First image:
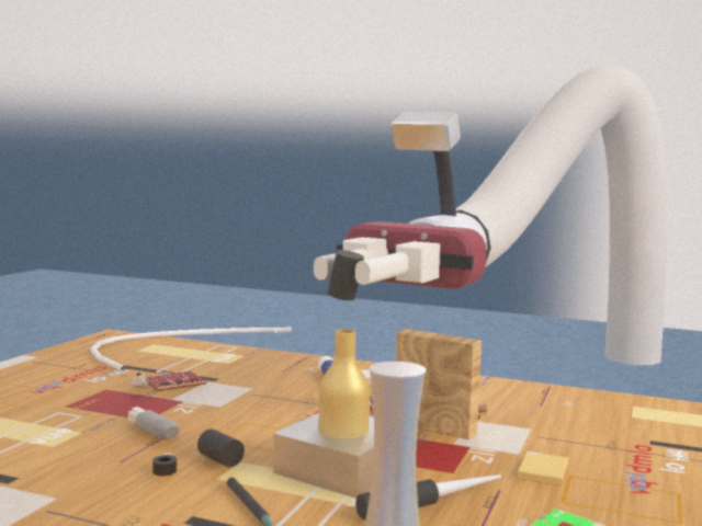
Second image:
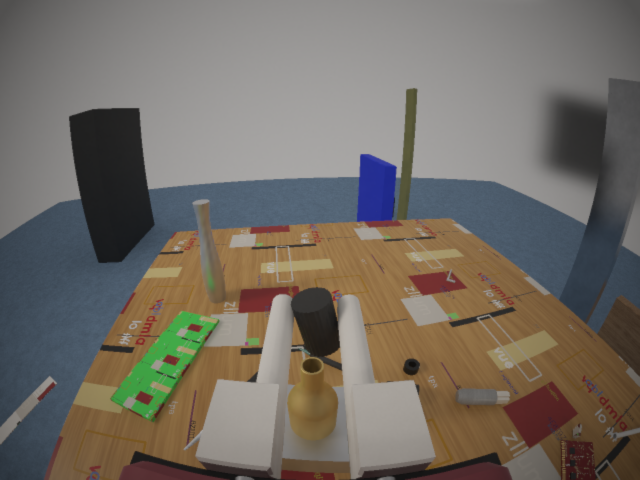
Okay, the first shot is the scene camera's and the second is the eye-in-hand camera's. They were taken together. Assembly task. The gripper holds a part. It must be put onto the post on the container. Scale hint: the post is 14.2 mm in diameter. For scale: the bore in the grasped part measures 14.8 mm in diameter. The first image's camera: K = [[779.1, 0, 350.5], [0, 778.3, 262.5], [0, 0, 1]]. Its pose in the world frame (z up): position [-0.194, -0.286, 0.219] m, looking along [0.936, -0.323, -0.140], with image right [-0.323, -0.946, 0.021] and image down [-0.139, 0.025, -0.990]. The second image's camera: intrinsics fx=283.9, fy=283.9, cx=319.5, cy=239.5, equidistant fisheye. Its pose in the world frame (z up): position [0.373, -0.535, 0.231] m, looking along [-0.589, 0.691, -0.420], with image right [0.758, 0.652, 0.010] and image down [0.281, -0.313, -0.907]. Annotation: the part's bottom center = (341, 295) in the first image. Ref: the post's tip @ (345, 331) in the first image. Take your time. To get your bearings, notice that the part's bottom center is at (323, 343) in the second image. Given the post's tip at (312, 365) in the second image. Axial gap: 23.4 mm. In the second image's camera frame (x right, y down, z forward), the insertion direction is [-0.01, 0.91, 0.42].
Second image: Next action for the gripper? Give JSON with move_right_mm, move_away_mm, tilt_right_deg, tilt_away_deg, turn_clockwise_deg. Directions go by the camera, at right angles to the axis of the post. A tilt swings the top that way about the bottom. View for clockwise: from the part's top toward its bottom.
{"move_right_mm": -6.4, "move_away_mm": 3.8, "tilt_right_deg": 13, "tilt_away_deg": 0, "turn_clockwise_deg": 0}
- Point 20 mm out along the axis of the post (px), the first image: (346, 302)
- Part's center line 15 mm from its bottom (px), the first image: (345, 275)
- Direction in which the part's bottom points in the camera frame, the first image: [-0.21, 0.95, 0.24]
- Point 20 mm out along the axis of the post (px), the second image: (311, 342)
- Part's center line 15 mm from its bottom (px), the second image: (317, 322)
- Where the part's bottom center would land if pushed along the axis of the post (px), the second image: (323, 370)
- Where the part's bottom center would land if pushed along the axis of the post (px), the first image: (340, 329)
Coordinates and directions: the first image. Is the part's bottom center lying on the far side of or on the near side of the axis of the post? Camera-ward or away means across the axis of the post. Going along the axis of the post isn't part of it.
Far side
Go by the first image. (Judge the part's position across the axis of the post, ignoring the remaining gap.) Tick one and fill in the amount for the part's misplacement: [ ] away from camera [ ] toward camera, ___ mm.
Away from camera, 6.5 mm
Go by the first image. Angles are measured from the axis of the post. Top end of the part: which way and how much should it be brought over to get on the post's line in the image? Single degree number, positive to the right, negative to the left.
-11°
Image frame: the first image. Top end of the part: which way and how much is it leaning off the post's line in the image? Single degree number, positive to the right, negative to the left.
11°
